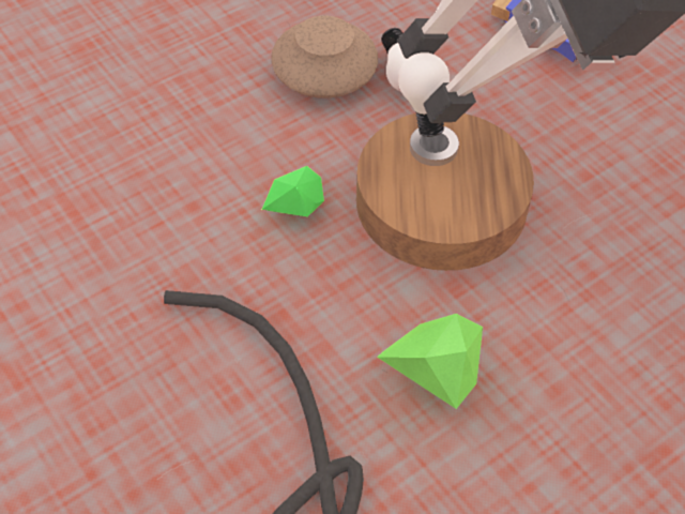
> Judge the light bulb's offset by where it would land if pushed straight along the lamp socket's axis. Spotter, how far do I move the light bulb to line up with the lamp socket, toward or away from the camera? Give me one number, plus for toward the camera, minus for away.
+3 mm
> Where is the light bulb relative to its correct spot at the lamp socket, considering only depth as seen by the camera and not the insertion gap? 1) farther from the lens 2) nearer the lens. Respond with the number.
1
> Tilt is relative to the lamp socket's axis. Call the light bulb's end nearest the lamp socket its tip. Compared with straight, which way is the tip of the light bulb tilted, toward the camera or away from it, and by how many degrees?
Toward the camera, 17.2°
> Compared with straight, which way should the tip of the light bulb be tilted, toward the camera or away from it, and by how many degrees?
Away from the camera, 17.2°
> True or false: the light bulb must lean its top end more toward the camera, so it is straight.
True
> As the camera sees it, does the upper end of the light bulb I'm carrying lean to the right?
No
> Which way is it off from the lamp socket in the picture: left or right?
Left
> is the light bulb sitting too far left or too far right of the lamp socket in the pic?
too far left
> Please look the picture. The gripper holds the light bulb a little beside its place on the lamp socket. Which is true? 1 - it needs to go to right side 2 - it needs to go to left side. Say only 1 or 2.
1
